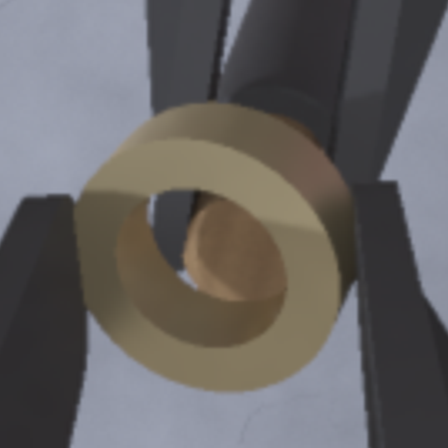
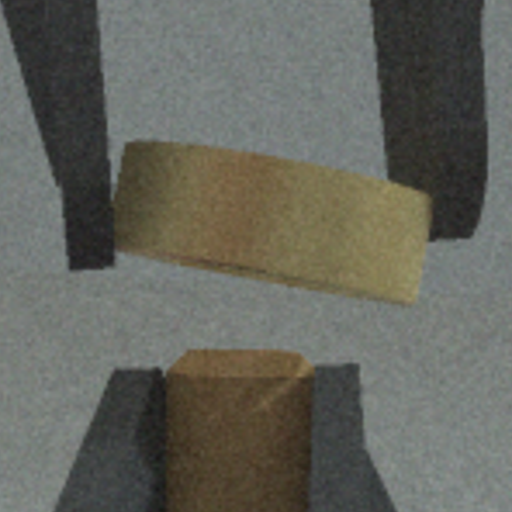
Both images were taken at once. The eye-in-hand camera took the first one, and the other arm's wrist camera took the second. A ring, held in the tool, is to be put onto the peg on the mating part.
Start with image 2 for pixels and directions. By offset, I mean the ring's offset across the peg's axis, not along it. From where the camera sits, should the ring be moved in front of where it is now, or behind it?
behind

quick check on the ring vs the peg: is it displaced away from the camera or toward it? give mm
toward the camera, 8.3 mm

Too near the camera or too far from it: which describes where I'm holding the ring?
Too near the camera.

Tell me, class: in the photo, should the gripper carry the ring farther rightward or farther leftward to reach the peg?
It should carry it farther leftward.

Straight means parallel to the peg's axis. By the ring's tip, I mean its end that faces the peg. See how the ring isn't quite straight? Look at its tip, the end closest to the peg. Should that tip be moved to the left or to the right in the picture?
Right

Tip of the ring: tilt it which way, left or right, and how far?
10° to the right

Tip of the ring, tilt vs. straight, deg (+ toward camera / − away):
2°

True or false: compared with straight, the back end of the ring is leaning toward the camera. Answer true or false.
false

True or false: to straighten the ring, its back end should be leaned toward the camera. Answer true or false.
true
